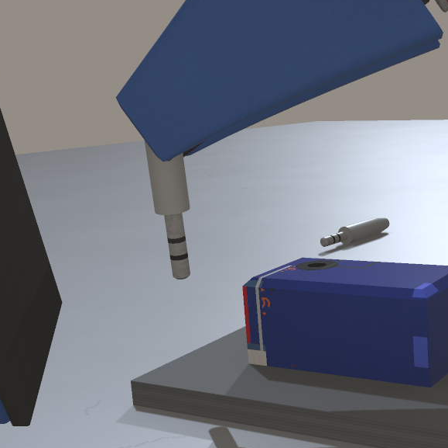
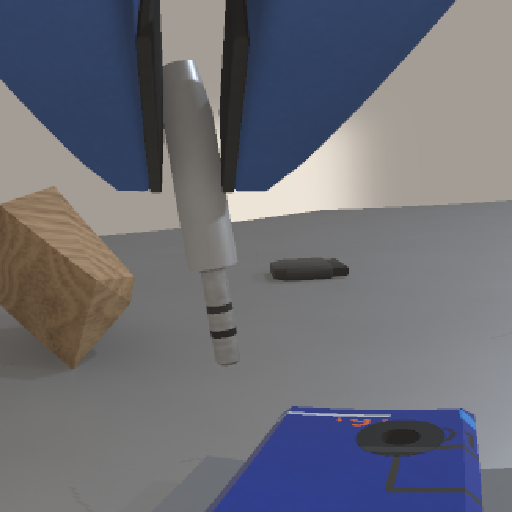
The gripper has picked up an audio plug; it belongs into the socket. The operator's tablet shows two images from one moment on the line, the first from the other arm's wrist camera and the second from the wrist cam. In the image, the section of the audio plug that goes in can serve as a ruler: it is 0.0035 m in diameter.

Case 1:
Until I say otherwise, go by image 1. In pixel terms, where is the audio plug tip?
(182, 277)

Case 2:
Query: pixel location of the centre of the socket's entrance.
(316, 265)

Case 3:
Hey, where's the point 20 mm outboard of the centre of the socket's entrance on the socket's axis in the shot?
(310, 171)

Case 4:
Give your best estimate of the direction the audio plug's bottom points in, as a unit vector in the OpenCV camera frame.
[0.08, 0.95, 0.31]

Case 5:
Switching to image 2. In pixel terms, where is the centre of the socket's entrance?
(400, 437)

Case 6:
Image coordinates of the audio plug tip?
(228, 363)

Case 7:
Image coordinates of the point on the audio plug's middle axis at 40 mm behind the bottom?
(181, 76)

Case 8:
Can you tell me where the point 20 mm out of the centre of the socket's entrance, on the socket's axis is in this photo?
(403, 246)

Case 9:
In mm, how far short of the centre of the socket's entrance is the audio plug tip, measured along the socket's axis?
2.0 mm

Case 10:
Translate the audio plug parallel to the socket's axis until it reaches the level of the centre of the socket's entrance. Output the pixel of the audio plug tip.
(229, 376)

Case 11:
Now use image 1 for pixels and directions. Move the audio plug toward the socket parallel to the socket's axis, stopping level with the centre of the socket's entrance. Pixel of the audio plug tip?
(182, 287)

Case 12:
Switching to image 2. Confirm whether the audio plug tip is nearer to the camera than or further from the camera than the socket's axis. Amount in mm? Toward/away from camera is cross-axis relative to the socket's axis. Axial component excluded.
Further, 22.0 mm

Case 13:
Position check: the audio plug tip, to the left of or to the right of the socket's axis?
Left

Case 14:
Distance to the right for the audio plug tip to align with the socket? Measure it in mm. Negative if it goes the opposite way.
19.9

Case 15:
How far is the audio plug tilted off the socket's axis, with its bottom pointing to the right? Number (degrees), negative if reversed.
7.7

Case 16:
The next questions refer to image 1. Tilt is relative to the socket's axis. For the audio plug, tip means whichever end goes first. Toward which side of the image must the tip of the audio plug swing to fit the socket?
Left
